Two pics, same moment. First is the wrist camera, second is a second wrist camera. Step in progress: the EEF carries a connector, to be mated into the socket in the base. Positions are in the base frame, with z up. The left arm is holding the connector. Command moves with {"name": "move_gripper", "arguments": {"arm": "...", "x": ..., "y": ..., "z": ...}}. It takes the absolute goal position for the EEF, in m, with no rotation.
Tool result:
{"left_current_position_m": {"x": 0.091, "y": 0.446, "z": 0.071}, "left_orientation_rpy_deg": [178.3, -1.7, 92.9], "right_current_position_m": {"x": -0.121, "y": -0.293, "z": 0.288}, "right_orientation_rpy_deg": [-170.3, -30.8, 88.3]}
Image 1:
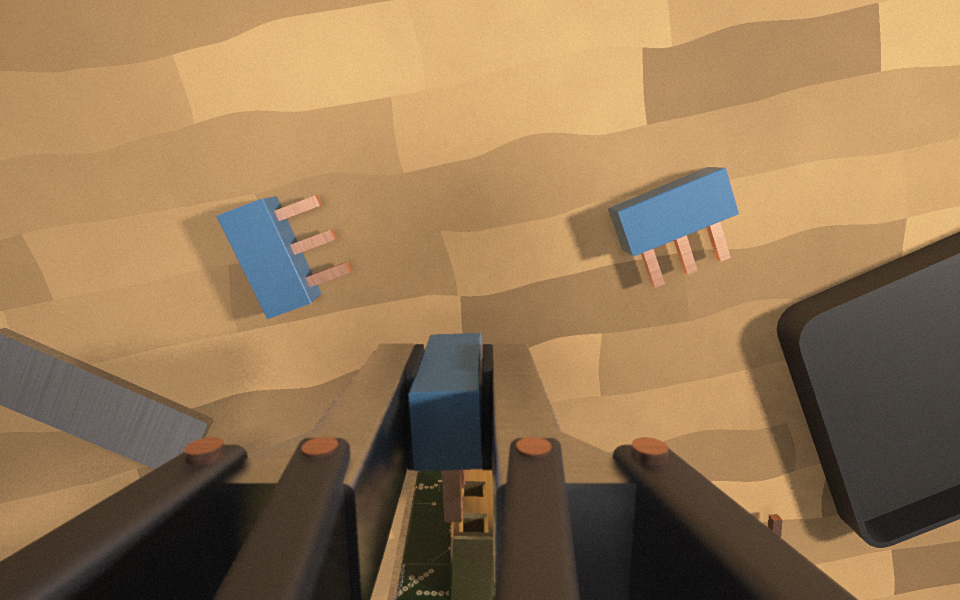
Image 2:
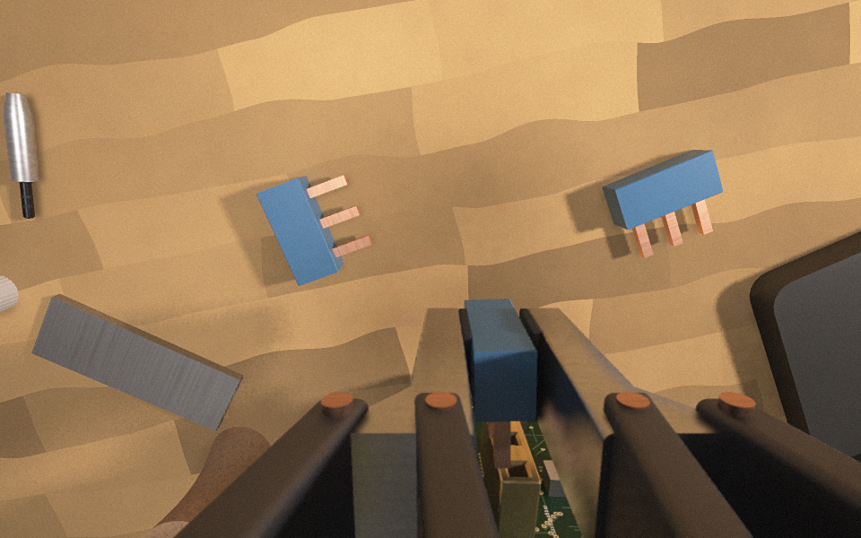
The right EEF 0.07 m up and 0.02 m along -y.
{"name": "move_gripper", "arguments": {"arm": "right", "x": -0.121, "y": -0.313, "z": 0.358}}
